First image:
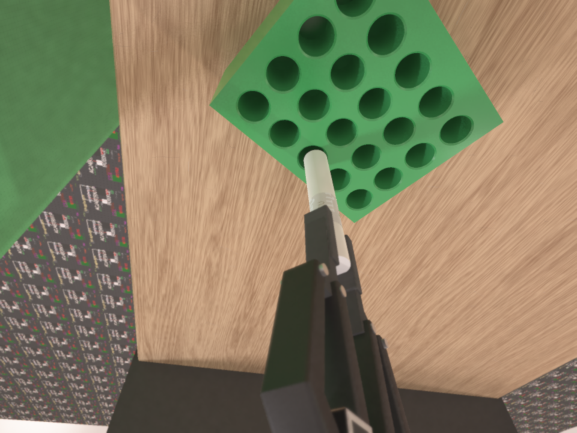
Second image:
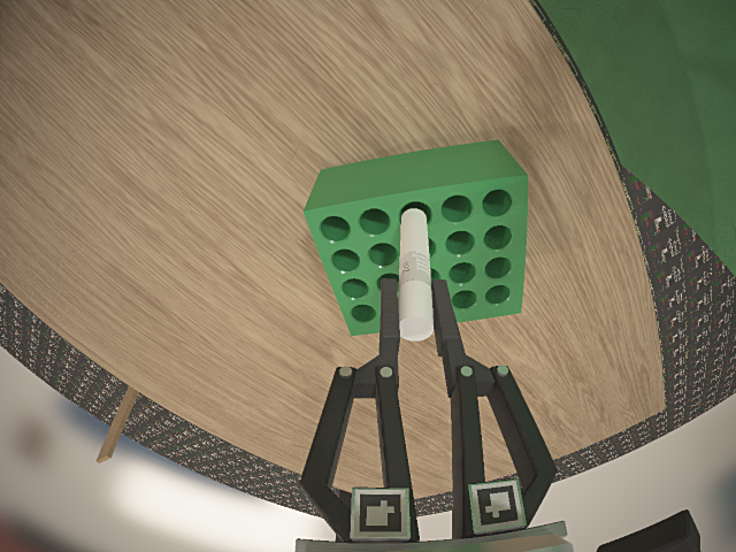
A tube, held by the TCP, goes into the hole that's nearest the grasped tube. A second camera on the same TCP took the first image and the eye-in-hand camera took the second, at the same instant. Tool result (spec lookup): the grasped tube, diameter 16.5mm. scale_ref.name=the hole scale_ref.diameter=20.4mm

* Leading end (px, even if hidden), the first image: (315, 159)
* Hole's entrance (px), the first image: (312, 158)
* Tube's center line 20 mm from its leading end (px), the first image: (318, 175)
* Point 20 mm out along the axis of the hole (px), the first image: (314, 174)
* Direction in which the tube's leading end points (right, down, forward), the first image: [-0.04, -0.69, 0.73]
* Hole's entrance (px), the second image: (415, 216)
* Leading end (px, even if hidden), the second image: (413, 218)
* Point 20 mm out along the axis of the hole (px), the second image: (417, 232)
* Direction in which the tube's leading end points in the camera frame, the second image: [0.09, -0.64, 0.77]
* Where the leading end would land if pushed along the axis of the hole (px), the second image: (413, 218)
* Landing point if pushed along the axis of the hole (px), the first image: (315, 158)

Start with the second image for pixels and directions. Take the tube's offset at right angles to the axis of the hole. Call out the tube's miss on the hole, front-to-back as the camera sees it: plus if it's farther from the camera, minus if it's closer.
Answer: +1.6 mm

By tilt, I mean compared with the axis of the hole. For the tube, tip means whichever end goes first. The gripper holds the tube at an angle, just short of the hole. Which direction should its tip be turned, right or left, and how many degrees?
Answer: Left, 2.5 degrees
